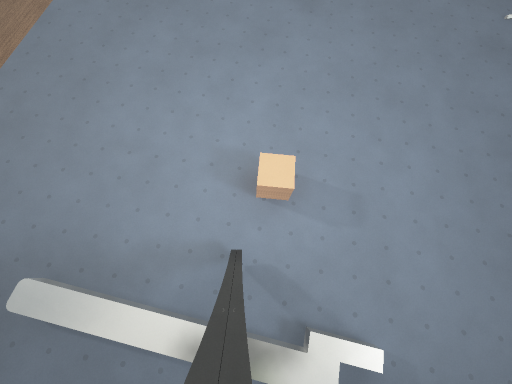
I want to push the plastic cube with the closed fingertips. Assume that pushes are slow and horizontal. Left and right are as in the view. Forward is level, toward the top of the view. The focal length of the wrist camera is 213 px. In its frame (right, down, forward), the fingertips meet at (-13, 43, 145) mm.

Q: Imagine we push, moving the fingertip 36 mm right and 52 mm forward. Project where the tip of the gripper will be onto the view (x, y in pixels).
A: (285, 184)

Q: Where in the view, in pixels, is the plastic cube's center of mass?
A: (274, 177)

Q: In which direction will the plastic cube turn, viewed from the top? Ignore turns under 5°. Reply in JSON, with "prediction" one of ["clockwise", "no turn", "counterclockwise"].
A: {"prediction": "counterclockwise"}
